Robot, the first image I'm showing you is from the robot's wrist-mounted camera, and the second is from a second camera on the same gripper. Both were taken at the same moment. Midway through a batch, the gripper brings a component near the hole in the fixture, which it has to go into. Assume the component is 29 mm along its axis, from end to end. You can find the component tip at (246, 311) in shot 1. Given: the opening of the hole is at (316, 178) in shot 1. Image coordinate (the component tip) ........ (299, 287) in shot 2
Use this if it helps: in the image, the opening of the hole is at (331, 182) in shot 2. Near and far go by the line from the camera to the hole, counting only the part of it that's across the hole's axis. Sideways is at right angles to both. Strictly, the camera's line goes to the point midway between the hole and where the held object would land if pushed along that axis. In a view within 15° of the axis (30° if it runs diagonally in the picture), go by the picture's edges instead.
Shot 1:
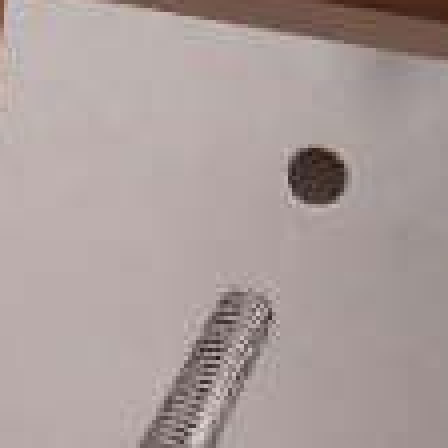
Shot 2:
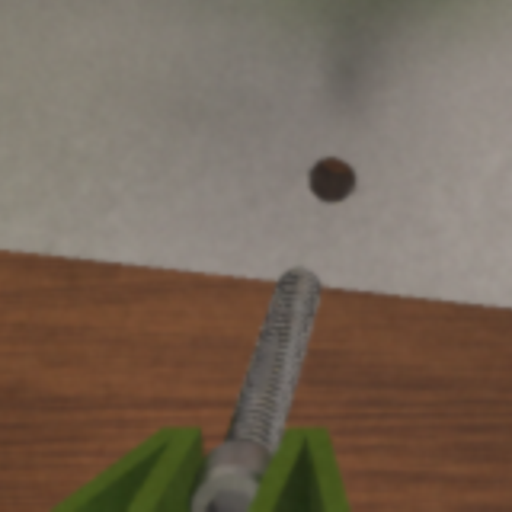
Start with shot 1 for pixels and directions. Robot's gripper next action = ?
It's lined up and straight, so guide it straight in.
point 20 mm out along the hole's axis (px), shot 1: (244, 316)
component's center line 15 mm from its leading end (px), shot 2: (268, 389)
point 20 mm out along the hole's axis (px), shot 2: (298, 290)
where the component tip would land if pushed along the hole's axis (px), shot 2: (331, 182)
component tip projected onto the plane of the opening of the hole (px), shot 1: (316, 178)
